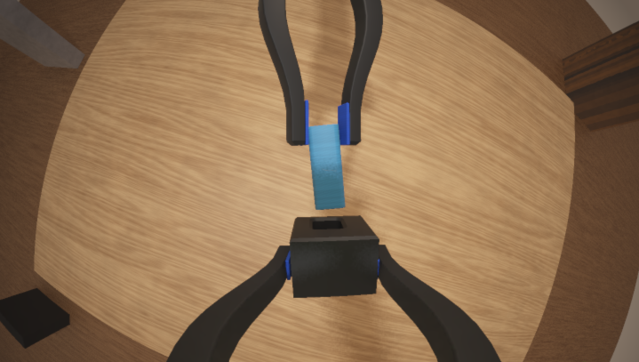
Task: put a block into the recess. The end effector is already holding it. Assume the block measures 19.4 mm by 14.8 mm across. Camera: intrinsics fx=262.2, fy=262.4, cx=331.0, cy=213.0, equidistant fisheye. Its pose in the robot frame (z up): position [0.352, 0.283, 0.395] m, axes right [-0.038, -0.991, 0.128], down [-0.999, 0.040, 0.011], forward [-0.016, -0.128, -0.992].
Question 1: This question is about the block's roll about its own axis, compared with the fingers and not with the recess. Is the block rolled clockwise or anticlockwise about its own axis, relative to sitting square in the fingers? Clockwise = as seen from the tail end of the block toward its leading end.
clockwise
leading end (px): (330, 205)
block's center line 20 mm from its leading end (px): (327, 166)
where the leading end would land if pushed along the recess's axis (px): (330, 222)
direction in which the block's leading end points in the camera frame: [0.09, 0.97, 0.23]
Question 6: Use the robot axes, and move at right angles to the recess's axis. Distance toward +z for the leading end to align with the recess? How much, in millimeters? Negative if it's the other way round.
1.0
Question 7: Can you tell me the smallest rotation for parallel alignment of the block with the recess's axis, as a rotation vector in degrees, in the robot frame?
[1, 0, -4]
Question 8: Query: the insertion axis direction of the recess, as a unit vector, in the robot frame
[-0.98, 0.00, -0.21]
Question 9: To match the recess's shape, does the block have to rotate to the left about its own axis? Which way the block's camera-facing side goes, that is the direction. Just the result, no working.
no
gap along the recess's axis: 9.1 mm
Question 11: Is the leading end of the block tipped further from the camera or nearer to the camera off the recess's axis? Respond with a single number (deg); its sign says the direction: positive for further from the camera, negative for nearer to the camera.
0
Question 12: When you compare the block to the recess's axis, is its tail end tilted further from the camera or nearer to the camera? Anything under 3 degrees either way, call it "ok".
ok
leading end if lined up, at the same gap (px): (327, 205)
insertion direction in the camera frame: [0.01, 0.97, 0.23]
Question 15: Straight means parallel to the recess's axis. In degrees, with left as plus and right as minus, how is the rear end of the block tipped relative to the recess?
+5°
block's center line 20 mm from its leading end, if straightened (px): (330, 166)
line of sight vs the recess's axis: 75 degrees
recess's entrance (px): (327, 222)
